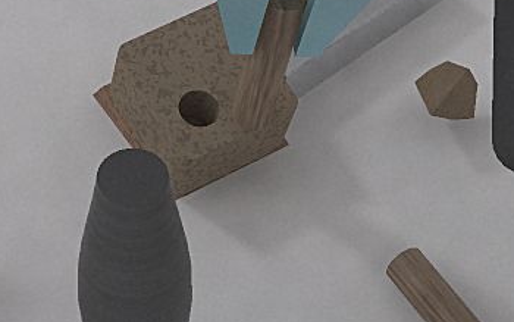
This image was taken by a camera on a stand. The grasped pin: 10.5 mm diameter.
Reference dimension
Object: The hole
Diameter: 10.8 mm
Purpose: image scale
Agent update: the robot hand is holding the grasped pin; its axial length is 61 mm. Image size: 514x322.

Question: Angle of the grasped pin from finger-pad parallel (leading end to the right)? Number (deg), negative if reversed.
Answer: 0

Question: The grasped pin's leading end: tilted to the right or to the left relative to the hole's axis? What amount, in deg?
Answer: Right, 2 degrees

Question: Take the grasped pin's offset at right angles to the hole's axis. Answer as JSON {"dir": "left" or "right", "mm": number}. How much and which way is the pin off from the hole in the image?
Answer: {"dir": "right", "mm": 13.5}
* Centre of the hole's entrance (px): [198, 108]
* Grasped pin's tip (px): [252, 112]
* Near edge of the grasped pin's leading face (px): [246, 129]
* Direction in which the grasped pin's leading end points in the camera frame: [-0.05, 0.56, 0.83]
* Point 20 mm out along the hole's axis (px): [210, 72]
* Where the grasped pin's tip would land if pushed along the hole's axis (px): [251, 114]
